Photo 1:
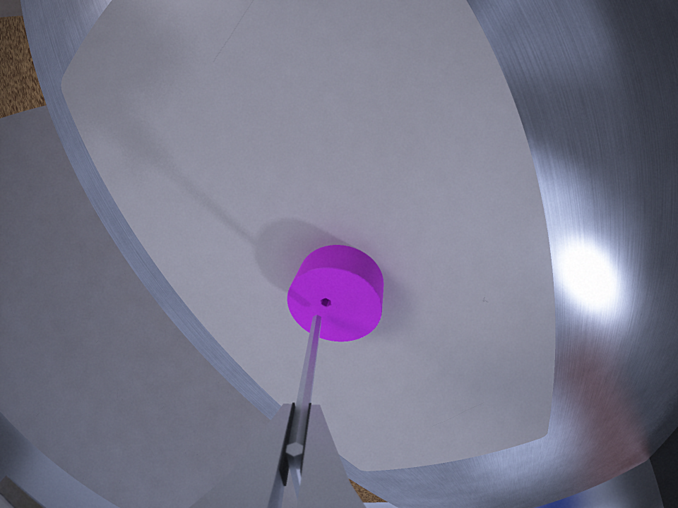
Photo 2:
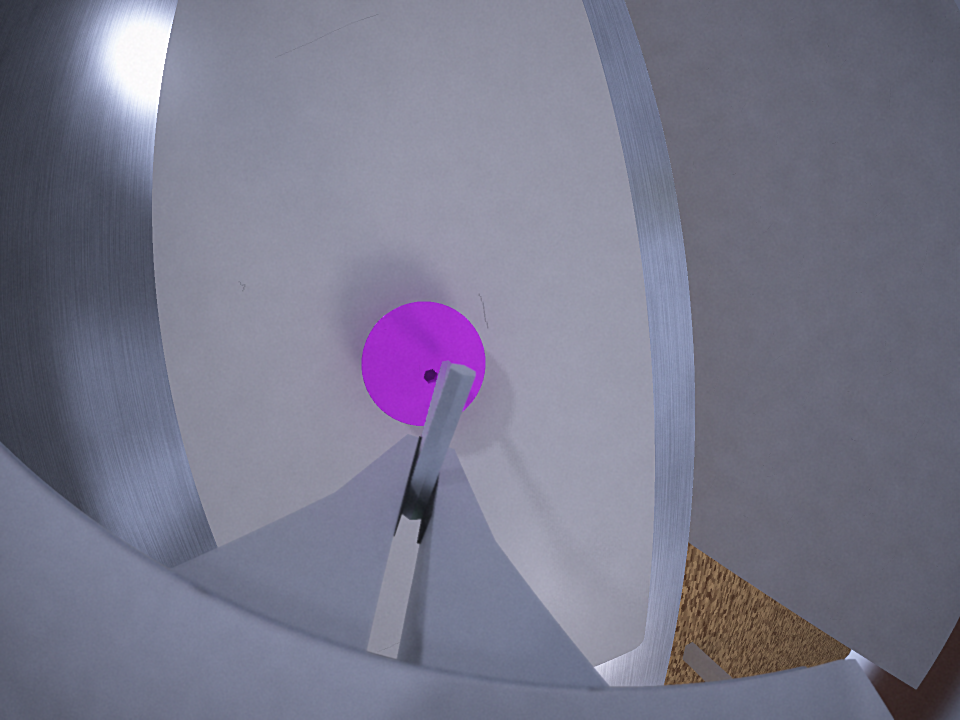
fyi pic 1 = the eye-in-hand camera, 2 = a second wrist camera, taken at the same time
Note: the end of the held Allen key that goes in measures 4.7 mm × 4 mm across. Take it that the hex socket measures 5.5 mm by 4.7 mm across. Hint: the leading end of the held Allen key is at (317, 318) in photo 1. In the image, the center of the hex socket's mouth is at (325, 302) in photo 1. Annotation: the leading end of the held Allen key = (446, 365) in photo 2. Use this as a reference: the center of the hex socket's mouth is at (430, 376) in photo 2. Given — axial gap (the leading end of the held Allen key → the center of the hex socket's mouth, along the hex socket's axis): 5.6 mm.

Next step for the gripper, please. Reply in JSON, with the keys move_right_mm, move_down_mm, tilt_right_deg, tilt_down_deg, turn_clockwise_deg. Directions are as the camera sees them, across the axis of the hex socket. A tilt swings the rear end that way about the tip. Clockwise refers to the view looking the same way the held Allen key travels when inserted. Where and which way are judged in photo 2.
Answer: {"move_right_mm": -5.1, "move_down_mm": 4.3, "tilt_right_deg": 14, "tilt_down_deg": -12, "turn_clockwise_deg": -2}
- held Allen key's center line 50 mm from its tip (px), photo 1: (306, 383)
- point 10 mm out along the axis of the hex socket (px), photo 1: (321, 316)
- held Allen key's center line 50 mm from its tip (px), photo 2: (431, 430)
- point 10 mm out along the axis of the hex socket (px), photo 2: (434, 379)
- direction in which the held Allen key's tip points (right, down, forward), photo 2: [0.00, -0.31, 0.95]
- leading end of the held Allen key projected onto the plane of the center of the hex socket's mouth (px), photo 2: (444, 364)
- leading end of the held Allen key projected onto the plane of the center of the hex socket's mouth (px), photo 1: (319, 311)
